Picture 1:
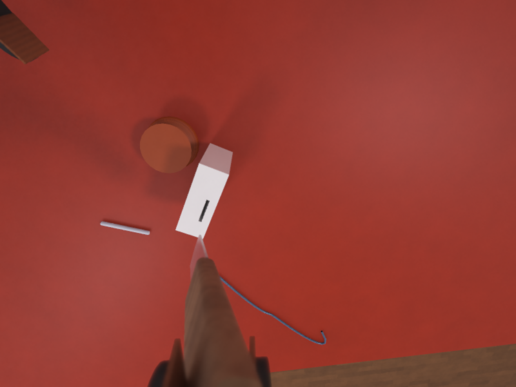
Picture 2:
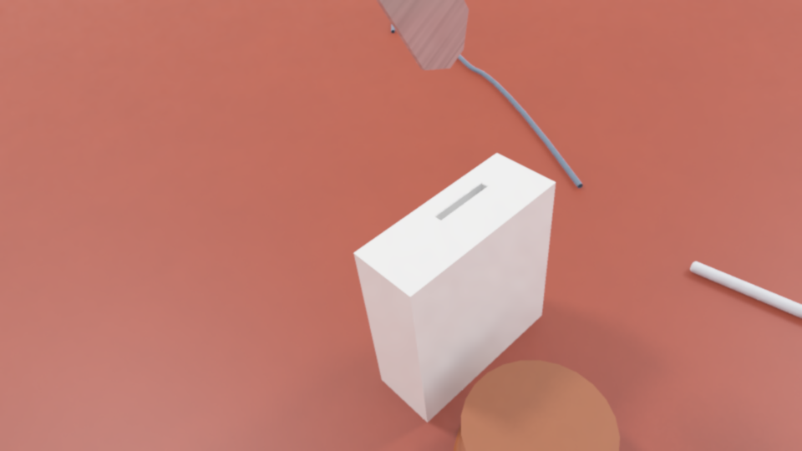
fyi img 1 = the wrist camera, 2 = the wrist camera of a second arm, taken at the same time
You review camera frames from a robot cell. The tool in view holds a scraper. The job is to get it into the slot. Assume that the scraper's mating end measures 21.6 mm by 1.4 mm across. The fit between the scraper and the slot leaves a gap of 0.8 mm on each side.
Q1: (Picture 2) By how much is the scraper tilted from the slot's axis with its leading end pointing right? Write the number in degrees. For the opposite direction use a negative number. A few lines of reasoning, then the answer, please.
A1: Leading end at [455, 58]
10 mm back along its center line: [442, 34]
If it were straight, that would be at [454, 24]
The difference has a component of 12.9 px left
At about 3.71 px/mm, that's 12.9 / 3.71 = 3.5 mm
Its back end leans asin(3.5 / 10) = 20° that way, so its leading end points right
Answer: 20
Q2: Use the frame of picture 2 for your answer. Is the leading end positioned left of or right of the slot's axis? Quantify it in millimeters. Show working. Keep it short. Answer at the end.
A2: Leading end at [455, 58], slot at [461, 200]
Gap along the axis ≈ 51.2 mm
Pushed straight in, it lands at [461, 195]
Its miss has a component of 0.4 px left
Scale that way ≈ 2.95 px/mm
Offset = 0.4 / 2.95 = 0.1 mm
Answer: left, 0.1 mm
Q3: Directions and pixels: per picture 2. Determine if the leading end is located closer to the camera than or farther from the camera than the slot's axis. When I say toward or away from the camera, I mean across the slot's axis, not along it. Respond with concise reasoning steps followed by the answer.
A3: Picture 2: leading end at [455, 58], slot at [461, 200]
Picture 1: leading end at [195, 247], slot at [203, 211]
Let g be the gap along the axis, d the offset away from picture 2's camera, and s the offset to the right in picture 2
s ≈ -0.1 mm
In picture 2 it looks 40.3 mm out along the axis: 0.75 g + 0.66 d = 40.3
In picture 1 it looks 1.9 mm across the axis (right is positive): 0.66 d - 0.75 s = 1.9
Solving: g = 51.3 mm, d = 2.8 mm
Answer: farther
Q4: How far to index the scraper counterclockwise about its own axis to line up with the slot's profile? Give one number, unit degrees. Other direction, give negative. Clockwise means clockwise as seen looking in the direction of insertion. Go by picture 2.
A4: -3
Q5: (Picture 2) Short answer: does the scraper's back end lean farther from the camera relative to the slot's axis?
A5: no
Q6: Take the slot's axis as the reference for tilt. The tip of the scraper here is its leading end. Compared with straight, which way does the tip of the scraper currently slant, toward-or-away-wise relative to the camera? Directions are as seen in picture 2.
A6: Away from the camera
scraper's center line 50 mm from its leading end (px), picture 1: [197, 266]
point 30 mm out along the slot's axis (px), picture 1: [198, 229]
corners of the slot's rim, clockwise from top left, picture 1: [206, 199], [209, 200], [201, 222], [198, 221]
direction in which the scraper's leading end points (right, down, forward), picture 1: [-0.26, 0.00, 0.97]
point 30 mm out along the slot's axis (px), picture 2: [459, 126]
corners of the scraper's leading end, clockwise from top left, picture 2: [461, 49], [463, 49], [450, 68], [448, 67]
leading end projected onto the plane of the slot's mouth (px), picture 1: [205, 213]
